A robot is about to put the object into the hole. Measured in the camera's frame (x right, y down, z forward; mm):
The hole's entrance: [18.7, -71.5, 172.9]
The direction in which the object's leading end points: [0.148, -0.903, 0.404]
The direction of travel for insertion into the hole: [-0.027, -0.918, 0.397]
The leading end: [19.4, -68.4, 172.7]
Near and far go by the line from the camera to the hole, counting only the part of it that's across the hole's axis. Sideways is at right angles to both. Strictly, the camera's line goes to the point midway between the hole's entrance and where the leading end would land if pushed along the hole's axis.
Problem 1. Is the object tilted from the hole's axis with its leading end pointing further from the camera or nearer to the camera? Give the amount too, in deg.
2° further
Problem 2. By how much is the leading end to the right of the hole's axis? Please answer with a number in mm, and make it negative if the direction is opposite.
0.4
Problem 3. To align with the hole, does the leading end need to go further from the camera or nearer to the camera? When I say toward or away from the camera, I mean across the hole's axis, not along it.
Nearer
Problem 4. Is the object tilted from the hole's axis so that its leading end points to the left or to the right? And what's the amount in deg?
10° right
